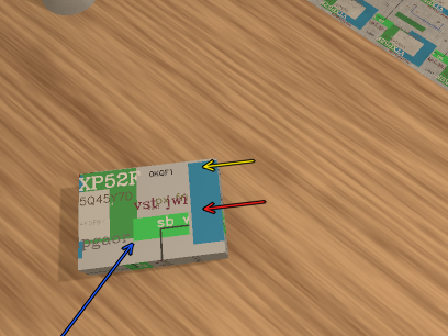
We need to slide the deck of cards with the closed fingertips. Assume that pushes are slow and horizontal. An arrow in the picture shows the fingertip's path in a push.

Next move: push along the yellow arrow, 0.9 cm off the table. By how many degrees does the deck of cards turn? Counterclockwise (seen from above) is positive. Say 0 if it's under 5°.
9
